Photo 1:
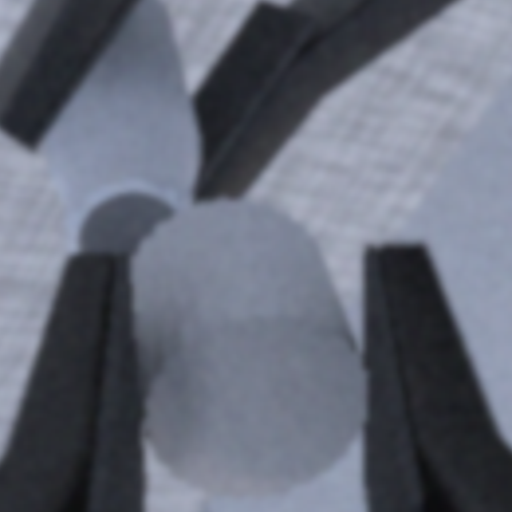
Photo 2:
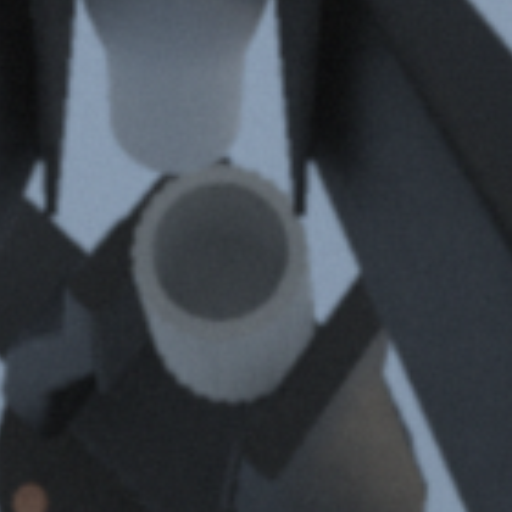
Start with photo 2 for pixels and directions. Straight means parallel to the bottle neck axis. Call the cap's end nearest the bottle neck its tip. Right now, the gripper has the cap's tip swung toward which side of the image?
Left

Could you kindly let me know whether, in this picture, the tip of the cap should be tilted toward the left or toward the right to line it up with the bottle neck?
The tip should be tilted toward the right.

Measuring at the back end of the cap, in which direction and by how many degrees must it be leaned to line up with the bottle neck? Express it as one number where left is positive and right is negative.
+6°

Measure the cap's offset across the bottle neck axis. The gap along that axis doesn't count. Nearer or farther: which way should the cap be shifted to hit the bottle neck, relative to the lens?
Farther

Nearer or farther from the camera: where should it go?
farther

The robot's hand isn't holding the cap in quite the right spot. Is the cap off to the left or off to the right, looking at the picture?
It's off to the right.

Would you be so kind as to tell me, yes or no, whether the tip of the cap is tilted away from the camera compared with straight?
No

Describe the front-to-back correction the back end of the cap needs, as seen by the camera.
Leaning toward the camera

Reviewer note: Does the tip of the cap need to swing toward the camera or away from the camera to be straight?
The tip needs to swing 4° away from the camera.
